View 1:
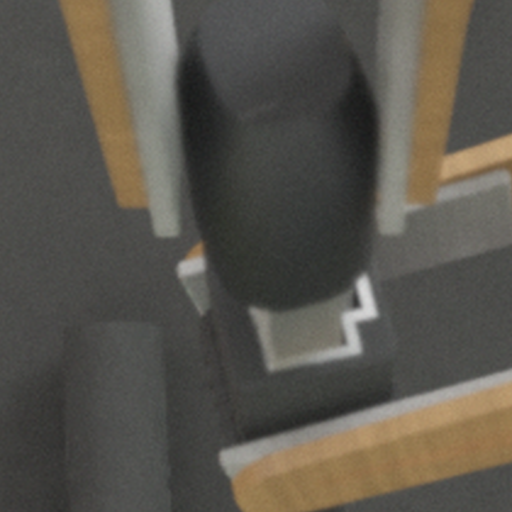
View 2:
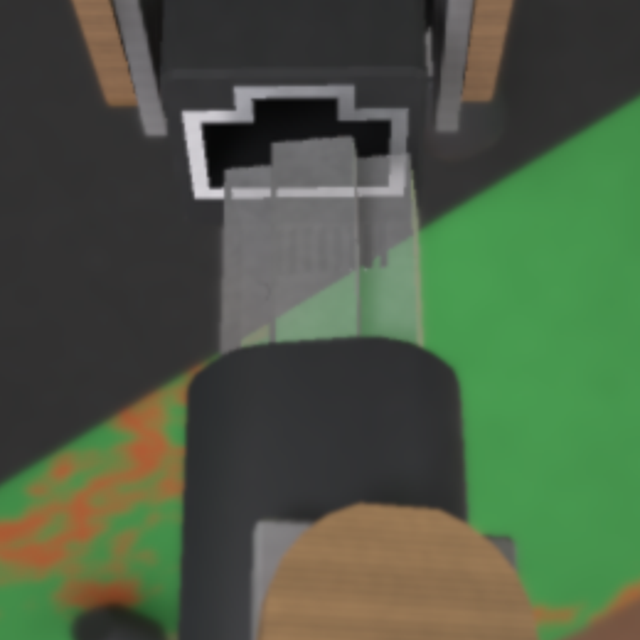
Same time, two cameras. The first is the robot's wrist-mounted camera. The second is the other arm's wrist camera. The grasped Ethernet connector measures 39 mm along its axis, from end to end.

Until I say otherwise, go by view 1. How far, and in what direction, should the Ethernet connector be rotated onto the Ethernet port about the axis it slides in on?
6.5 degrees clockwise

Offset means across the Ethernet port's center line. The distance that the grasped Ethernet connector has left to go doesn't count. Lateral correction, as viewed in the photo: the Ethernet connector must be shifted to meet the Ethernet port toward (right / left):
Right

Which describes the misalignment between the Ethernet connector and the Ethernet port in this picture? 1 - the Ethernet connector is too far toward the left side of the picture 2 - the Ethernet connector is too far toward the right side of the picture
1

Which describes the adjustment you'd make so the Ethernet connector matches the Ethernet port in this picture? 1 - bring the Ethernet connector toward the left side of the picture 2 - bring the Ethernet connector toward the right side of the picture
2

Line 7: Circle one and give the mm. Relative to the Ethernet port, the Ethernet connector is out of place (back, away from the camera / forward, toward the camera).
Forward, toward the camera, 1.9 mm

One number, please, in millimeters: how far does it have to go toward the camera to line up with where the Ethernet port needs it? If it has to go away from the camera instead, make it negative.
-1.9 mm
